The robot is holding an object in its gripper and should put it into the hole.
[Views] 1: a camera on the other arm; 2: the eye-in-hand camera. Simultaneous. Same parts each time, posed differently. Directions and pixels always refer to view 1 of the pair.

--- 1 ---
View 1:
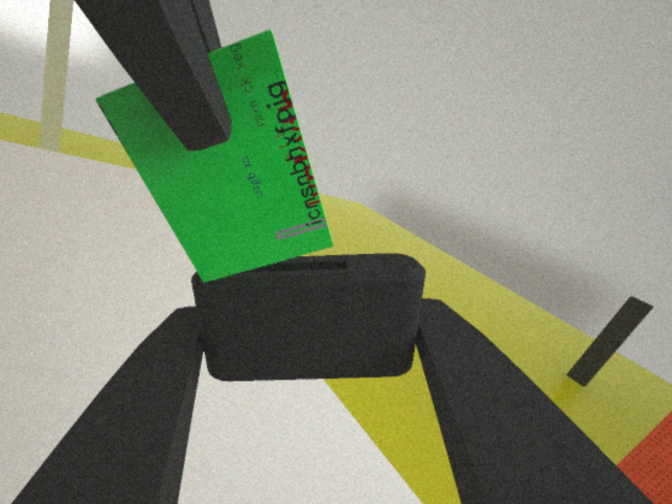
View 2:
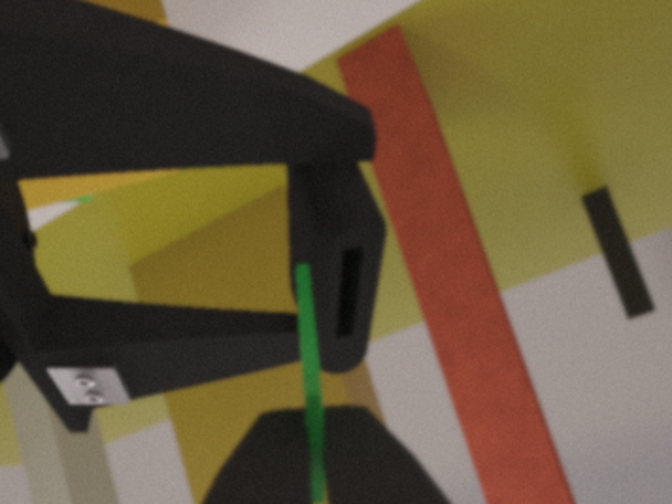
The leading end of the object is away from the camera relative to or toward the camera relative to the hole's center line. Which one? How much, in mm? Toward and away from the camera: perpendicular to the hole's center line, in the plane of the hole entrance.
toward, 10 mm

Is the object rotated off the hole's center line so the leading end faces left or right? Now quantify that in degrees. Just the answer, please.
right, 15.8°

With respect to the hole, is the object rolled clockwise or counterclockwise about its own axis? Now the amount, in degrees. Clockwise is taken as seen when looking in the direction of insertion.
0.0°

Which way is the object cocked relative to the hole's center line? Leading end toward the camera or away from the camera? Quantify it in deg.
away, 10.7°

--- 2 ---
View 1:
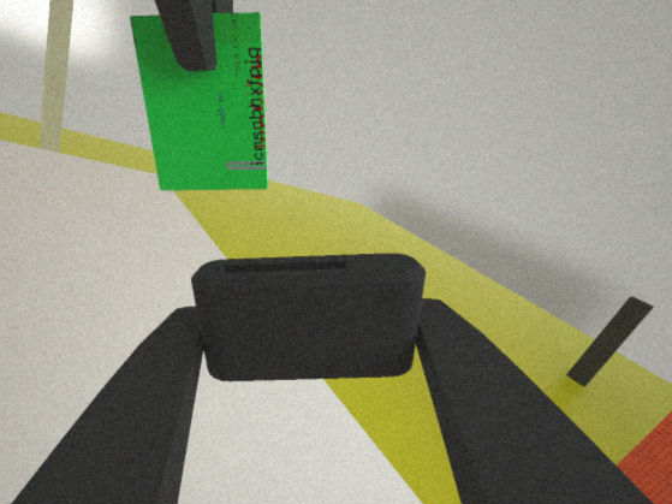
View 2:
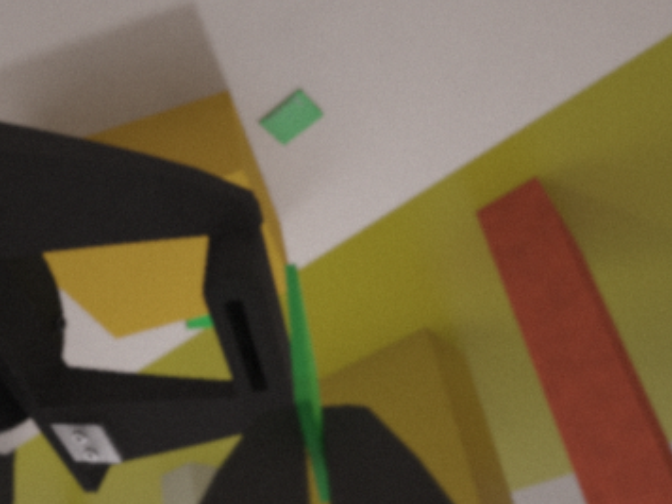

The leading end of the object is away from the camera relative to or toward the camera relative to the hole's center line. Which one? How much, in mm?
away, 16 mm

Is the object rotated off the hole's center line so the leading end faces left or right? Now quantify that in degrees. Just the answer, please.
left, 1.4°

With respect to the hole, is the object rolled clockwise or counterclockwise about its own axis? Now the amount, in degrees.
clockwise, 1.0°

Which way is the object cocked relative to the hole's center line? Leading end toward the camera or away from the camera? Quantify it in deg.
toward, 0.5°

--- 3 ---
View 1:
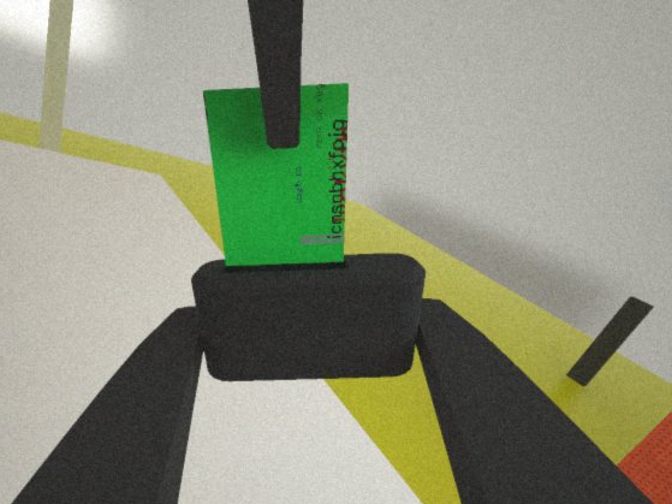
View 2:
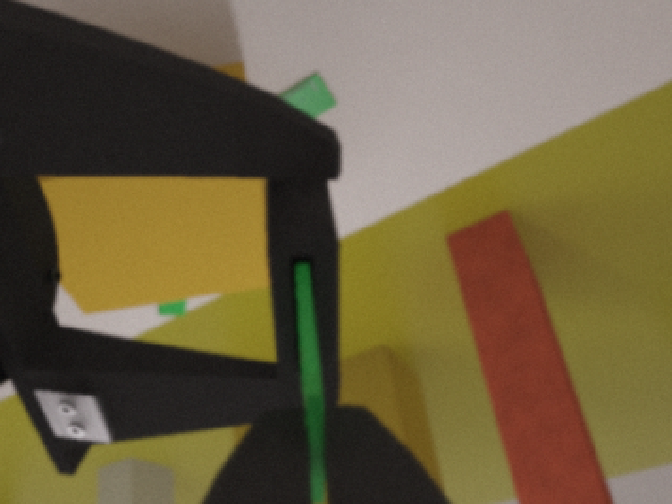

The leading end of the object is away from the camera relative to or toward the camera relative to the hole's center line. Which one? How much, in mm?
0 mm

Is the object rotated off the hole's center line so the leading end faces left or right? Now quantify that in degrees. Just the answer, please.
0.0°

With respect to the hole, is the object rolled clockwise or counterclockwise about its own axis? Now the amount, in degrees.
0.0°

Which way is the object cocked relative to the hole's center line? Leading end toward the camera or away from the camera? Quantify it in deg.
0.0°

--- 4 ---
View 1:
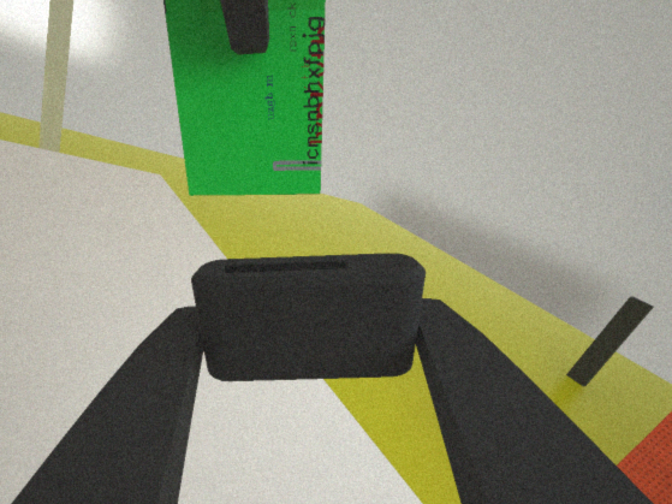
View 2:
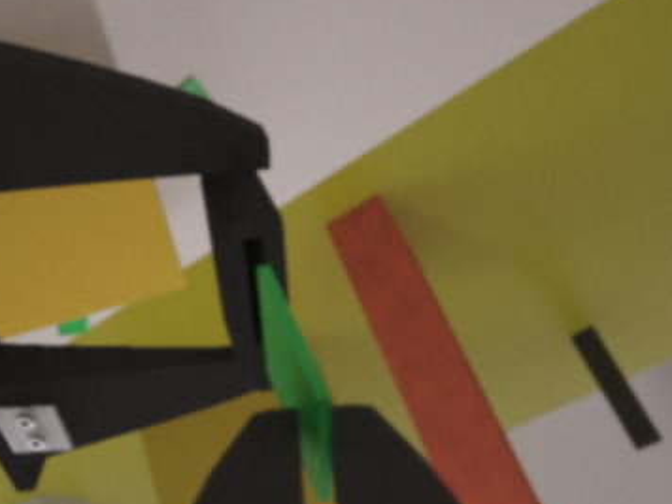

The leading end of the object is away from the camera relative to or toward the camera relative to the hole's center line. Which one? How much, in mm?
toward, 1 mm

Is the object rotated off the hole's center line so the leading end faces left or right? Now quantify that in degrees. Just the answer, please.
left, 1.7°

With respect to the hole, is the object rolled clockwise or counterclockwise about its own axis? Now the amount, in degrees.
clockwise, 0.2°

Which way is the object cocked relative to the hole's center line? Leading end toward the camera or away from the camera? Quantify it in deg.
toward, 1.0°

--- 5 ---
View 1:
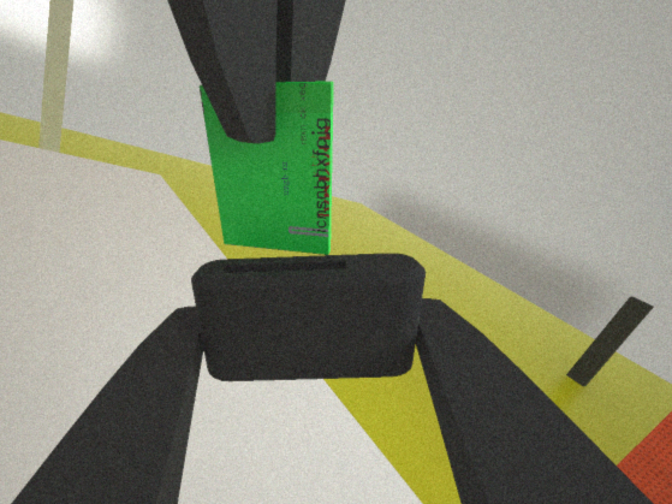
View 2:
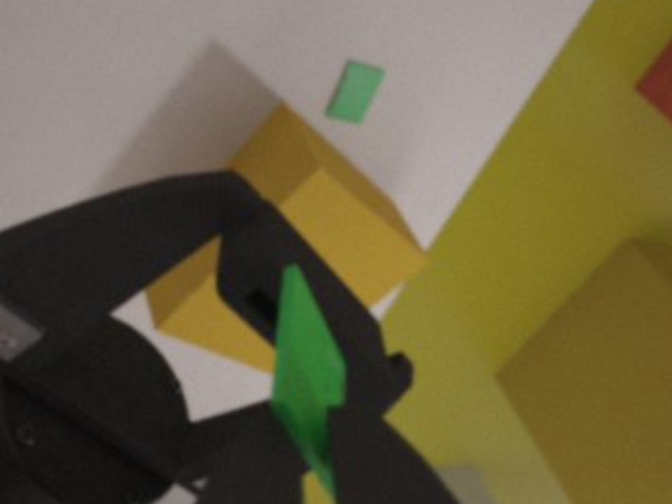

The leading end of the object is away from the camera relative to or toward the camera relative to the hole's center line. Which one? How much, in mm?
away, 6 mm

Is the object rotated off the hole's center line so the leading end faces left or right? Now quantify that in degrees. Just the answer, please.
right, 0.5°

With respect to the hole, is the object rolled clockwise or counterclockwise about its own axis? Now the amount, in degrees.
clockwise, 16.8°

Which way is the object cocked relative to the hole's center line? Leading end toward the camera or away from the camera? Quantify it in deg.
away, 5.7°
